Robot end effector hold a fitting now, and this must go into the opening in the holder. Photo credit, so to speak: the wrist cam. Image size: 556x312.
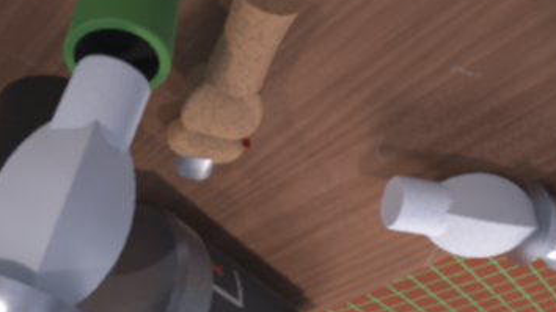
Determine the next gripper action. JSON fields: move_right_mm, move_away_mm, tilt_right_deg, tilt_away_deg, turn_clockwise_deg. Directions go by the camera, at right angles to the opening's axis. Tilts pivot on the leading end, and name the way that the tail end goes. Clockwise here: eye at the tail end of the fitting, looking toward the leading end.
{"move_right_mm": -0.3, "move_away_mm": -2.2, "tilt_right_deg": 10, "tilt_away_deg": -14, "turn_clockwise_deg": 0}
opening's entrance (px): (116, 60)
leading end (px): (114, 77)
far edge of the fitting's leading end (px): (112, 94)
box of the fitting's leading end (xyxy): [80, 55, 149, 98]
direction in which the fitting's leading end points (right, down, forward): [0.24, -0.82, 0.52]
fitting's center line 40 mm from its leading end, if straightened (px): (76, 282)
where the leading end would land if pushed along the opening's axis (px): (116, 69)
